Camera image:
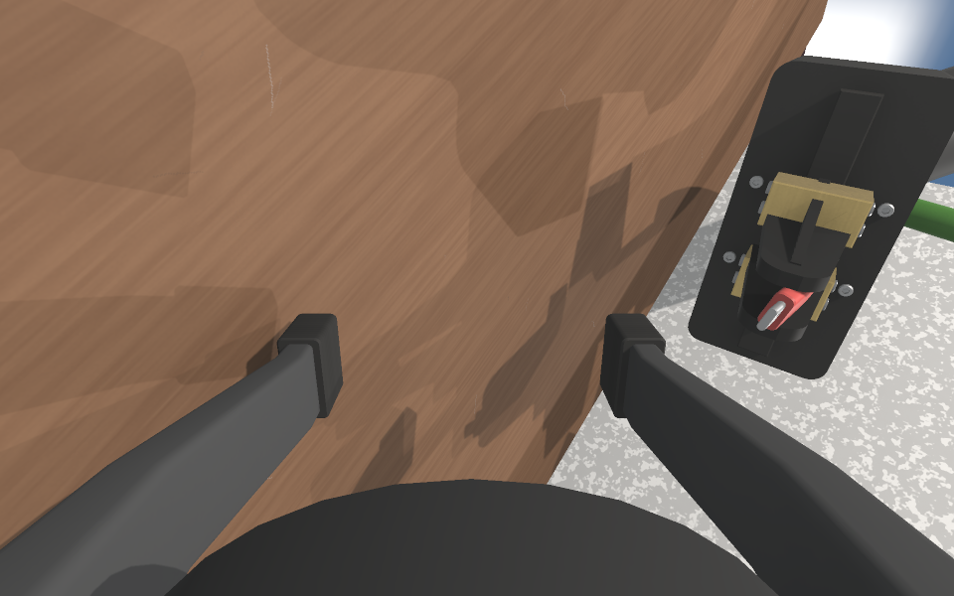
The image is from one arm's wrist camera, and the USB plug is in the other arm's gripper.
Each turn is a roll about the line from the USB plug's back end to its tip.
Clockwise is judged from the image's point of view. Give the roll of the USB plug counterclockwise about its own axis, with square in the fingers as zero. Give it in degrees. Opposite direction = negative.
-12
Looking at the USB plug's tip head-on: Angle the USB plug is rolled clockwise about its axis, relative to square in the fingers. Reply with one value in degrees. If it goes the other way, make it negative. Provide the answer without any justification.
+12
